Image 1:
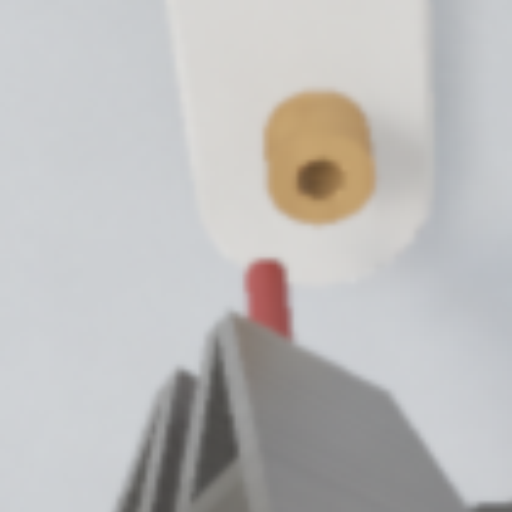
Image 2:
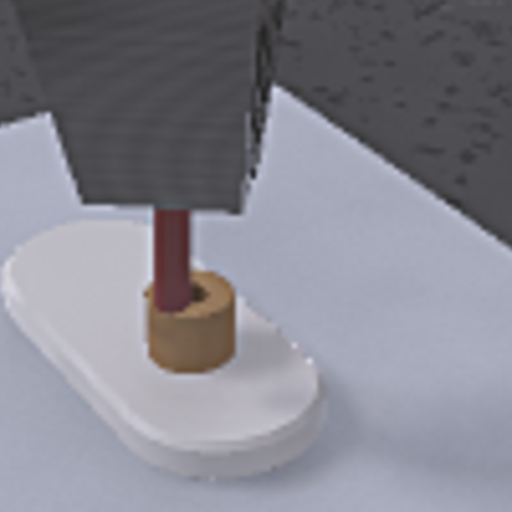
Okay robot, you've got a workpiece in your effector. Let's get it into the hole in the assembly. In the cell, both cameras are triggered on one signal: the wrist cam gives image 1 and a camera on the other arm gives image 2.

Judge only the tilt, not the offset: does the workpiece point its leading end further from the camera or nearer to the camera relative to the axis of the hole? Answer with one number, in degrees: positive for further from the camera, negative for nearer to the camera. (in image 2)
2.2

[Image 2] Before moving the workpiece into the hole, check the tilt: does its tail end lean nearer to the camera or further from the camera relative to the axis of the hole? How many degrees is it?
nearer, 2.2 degrees

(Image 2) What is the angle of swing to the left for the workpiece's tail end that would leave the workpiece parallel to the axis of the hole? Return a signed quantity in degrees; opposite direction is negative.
2.5

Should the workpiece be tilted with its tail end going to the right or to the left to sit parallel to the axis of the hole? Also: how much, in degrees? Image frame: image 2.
left, 2.5 degrees

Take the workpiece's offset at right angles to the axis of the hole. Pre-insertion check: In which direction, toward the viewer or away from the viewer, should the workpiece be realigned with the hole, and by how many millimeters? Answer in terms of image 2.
Away from the viewer, 8.9 mm

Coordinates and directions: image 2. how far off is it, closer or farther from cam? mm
closer, 8.9 mm

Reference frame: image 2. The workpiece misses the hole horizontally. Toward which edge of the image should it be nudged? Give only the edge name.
right

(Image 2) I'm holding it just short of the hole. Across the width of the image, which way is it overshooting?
To the left.
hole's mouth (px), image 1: (321, 181)
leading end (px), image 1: (265, 272)
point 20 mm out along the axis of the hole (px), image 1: (334, 319)
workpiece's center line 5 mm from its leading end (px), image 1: (268, 308)
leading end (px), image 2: (172, 304)
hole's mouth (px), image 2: (189, 292)
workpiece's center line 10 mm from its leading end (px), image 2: (172, 227)
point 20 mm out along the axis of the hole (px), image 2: (184, 137)
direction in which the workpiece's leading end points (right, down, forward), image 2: [-0.07, 0.77, 0.63]
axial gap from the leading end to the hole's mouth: 4.1 mm
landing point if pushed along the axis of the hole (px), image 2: (173, 335)
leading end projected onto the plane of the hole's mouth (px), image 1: (264, 245)

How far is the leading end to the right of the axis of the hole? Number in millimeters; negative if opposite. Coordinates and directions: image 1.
-5.8

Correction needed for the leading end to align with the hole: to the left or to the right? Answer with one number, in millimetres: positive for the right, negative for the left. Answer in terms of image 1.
5.8

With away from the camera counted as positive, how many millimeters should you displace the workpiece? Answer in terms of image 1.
-7.1 mm

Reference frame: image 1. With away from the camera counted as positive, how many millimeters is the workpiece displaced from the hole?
7.1 mm
